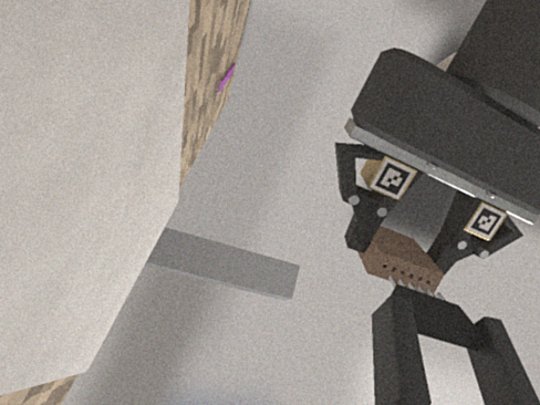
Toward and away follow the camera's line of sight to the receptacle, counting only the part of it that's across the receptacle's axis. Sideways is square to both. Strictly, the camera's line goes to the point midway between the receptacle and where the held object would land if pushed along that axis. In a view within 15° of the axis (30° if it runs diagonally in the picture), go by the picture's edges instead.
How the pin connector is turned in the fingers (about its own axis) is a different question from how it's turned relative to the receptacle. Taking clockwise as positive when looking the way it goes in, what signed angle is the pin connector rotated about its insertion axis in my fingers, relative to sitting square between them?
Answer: 6°

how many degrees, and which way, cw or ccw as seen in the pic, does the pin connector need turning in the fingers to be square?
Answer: 6° ccw

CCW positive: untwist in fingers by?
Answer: +6°

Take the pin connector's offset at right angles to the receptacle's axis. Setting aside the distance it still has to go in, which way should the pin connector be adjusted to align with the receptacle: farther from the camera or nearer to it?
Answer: Farther

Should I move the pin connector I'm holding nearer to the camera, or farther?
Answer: I should move it farther.
